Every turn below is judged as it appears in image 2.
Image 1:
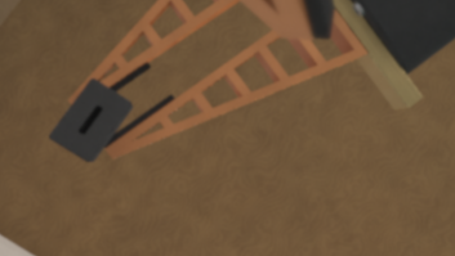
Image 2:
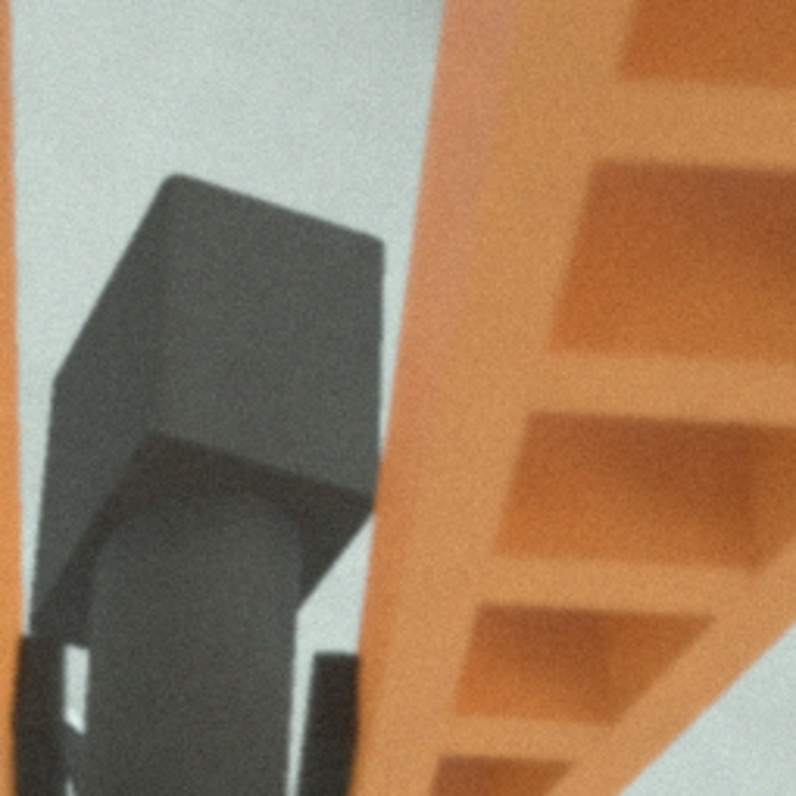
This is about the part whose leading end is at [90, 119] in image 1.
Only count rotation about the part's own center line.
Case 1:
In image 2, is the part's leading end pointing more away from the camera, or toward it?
away
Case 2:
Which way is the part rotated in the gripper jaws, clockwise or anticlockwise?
clockwise
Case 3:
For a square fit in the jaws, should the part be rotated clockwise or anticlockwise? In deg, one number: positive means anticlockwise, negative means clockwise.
+20
